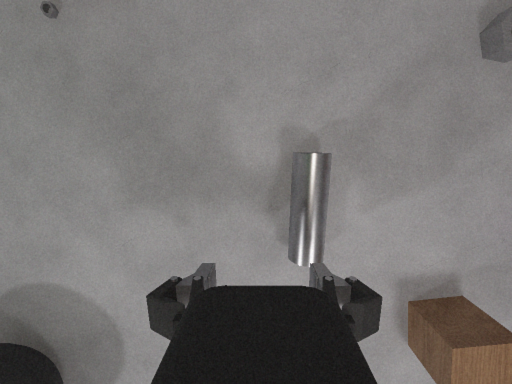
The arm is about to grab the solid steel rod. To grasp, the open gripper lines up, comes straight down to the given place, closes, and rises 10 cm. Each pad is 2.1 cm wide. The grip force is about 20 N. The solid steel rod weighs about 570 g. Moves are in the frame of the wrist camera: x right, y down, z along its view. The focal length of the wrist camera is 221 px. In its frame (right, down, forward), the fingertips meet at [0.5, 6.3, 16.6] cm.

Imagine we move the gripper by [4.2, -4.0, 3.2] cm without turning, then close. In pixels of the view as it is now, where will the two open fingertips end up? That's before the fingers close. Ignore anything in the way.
[269, 217] and [347, 217]

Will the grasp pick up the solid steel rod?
Yes
